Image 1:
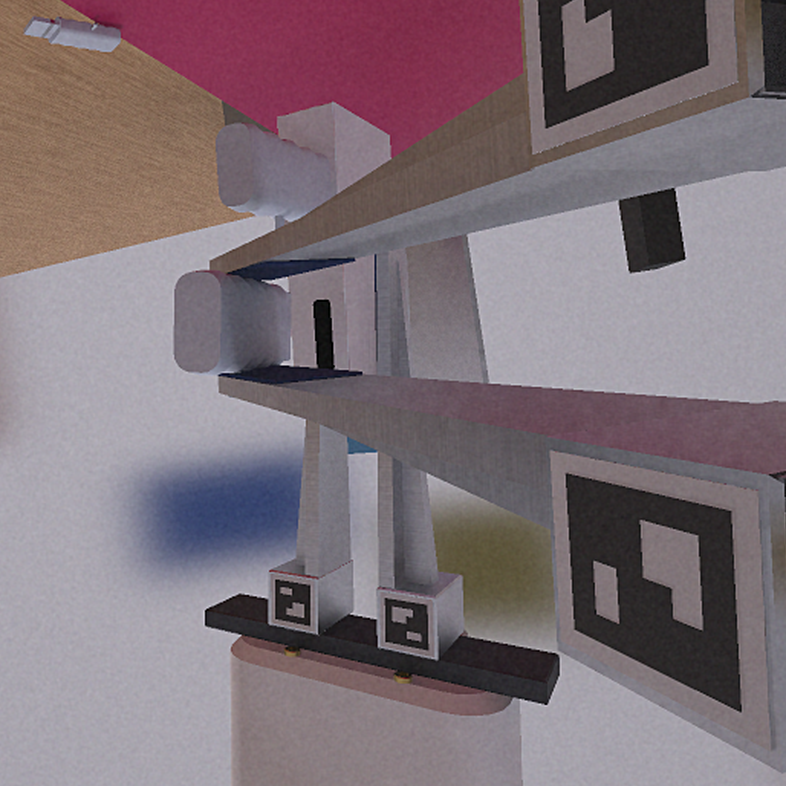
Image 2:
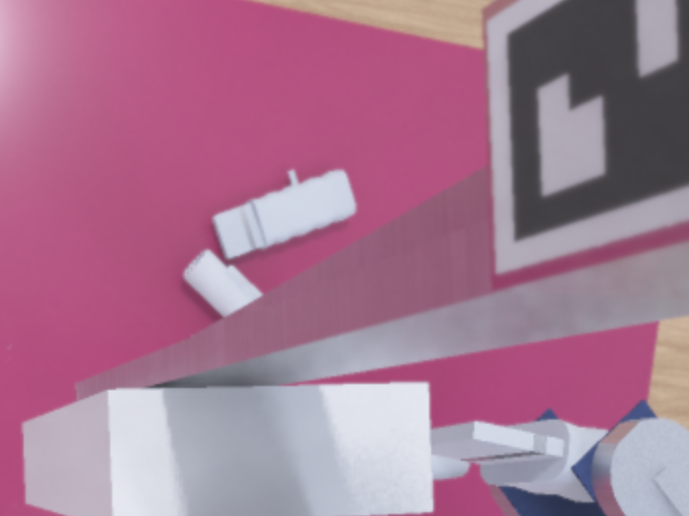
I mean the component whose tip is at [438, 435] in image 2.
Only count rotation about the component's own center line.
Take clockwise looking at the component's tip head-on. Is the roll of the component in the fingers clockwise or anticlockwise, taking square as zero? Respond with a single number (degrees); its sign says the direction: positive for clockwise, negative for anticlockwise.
-4
